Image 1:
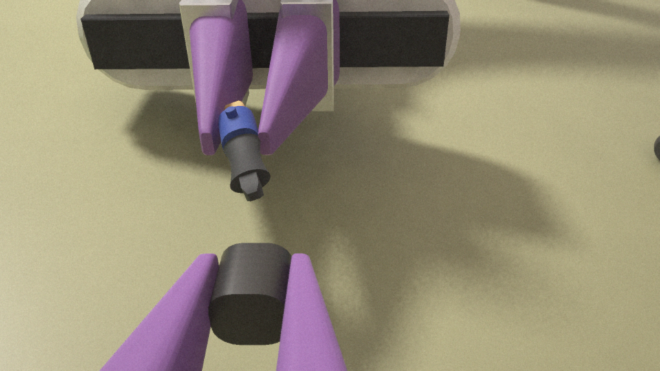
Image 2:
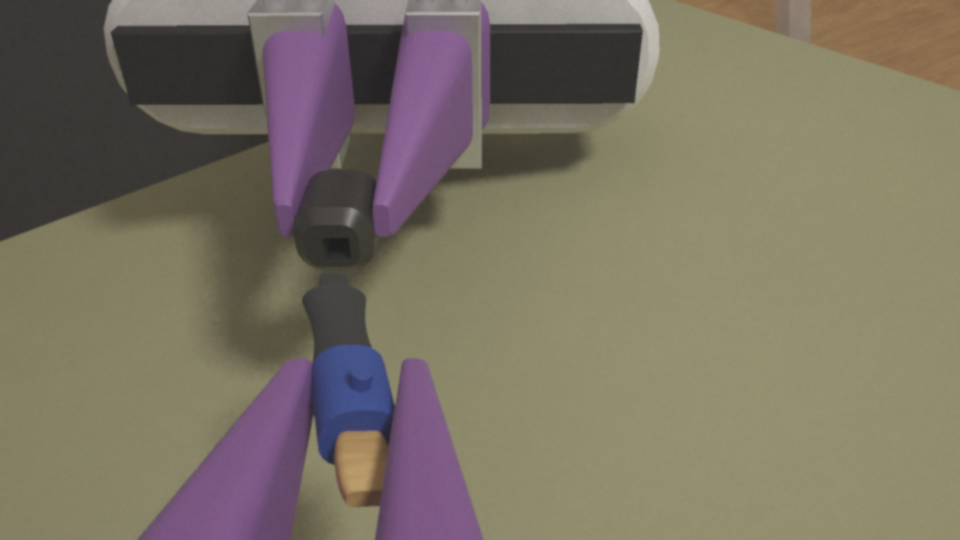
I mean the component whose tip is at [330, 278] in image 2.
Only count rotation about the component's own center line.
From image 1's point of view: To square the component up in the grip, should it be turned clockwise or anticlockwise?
clockwise
